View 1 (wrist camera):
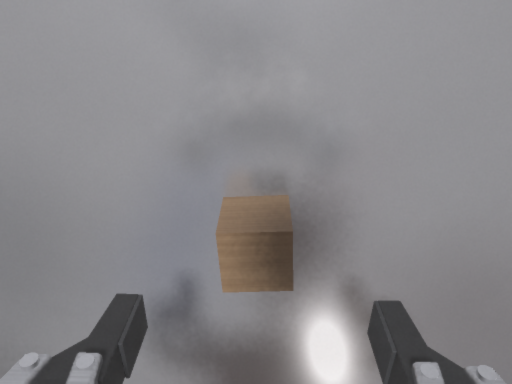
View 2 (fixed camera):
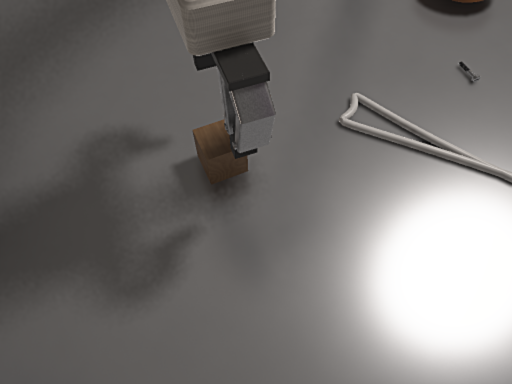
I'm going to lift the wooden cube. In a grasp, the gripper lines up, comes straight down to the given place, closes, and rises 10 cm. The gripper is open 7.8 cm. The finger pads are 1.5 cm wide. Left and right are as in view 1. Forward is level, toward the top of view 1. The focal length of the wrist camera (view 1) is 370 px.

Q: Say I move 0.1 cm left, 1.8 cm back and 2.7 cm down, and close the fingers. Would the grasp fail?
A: Yes

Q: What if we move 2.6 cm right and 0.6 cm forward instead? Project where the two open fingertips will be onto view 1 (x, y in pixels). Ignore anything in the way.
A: (218, 298) and (449, 304)

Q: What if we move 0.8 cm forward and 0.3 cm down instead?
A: (144, 287) and (371, 293)

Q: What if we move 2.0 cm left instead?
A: (88, 310) and (311, 315)

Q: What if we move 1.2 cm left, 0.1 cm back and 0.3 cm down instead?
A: (113, 307) and (332, 313)

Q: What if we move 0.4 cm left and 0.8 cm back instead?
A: (136, 327) and (354, 333)

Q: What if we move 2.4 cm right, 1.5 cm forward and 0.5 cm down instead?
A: (214, 267) and (444, 273)

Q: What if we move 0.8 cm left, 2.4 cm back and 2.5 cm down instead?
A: (151, 309) and (330, 314)
